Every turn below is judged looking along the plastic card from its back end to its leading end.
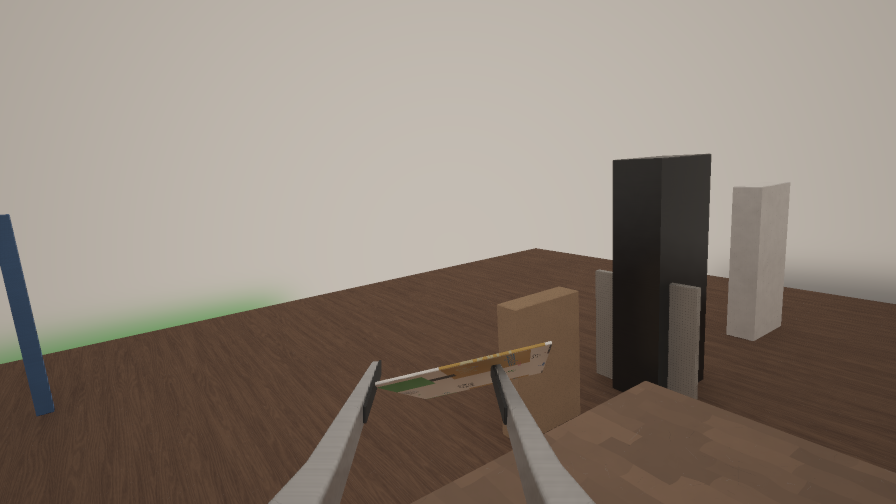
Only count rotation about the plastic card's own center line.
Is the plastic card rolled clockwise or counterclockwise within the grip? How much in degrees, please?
Counterclockwise, 12°

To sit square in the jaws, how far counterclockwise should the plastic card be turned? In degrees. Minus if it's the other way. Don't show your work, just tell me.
-12
